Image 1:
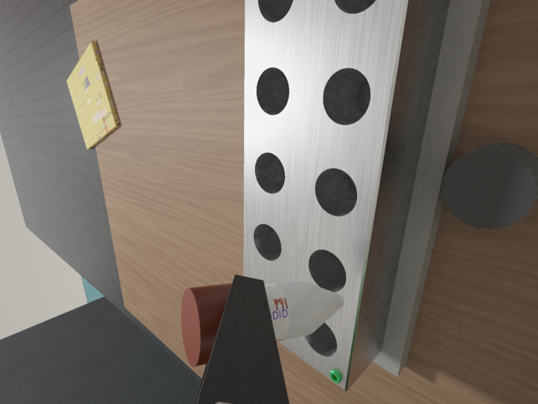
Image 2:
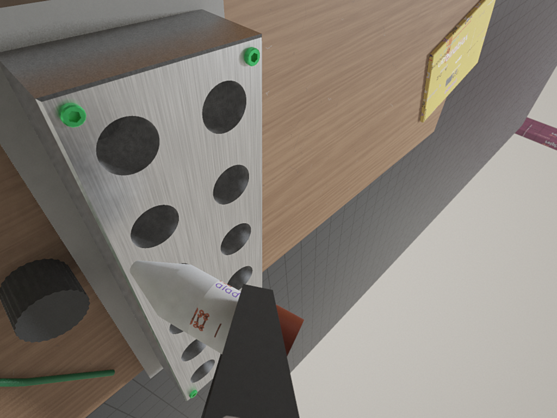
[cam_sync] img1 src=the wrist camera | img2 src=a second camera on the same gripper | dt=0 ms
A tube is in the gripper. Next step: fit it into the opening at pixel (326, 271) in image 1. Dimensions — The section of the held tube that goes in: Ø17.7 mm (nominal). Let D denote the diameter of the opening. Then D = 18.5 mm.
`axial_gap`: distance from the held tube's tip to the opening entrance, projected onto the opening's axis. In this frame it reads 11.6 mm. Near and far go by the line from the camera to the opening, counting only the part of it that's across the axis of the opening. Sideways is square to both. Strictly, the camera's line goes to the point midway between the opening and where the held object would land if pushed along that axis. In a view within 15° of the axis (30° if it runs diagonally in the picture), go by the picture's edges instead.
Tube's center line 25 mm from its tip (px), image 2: [201, 304]
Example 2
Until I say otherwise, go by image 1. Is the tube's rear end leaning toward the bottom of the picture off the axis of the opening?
No
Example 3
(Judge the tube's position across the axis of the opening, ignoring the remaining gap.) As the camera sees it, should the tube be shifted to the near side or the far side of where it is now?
the far side
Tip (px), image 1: [339, 300]
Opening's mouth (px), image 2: [156, 226]
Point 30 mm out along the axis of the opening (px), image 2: [205, 279]
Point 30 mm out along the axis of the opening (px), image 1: [277, 303]
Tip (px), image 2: [134, 266]
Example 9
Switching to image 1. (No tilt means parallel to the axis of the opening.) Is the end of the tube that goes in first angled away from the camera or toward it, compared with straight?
toward
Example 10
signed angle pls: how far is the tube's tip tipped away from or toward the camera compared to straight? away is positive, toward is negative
-6°
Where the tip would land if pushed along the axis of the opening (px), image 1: [356, 287]
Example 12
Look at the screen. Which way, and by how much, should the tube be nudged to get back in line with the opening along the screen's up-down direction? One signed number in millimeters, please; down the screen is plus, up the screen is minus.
-11.7 mm
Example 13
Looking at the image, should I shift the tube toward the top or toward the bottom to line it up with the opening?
Shift it toward the top of the image.
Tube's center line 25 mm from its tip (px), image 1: [279, 311]
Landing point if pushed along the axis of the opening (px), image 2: [117, 245]
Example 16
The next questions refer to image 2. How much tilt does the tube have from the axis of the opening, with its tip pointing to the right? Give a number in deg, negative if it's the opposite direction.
-18
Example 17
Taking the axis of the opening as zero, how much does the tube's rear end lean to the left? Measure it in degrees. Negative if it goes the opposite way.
-18
